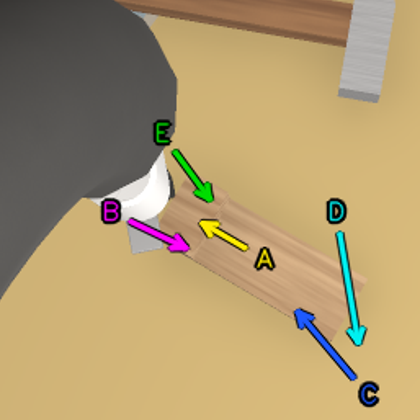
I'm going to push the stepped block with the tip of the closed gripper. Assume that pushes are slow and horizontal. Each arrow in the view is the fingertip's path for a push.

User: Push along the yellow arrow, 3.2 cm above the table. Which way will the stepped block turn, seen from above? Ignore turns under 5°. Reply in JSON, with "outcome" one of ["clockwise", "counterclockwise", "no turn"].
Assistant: {"outcome": "no turn"}
